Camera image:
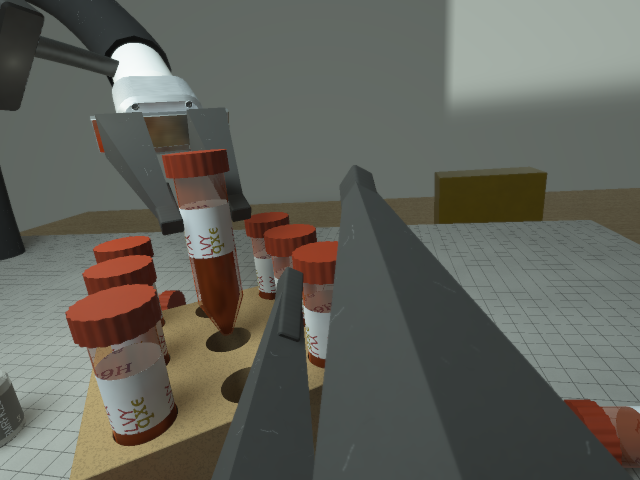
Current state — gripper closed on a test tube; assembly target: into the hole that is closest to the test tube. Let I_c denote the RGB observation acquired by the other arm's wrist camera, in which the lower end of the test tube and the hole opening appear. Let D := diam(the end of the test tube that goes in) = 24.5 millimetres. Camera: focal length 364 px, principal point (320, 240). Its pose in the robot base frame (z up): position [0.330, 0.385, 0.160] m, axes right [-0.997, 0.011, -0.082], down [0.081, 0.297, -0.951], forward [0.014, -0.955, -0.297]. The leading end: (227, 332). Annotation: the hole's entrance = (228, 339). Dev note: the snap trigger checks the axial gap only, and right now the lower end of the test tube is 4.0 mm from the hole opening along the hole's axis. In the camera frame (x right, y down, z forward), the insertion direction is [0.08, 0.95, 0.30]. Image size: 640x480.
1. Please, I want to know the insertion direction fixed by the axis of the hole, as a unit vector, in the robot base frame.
[0.00, 0.00, -1.00]
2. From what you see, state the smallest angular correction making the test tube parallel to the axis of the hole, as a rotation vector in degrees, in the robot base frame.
[0, 0, 0]
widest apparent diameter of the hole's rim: 46 px
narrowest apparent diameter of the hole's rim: 23 px
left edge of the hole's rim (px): (205, 344)
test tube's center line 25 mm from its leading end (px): (220, 293)
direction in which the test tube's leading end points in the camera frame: [0.08, 0.95, 0.30]
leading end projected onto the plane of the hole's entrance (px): (228, 338)
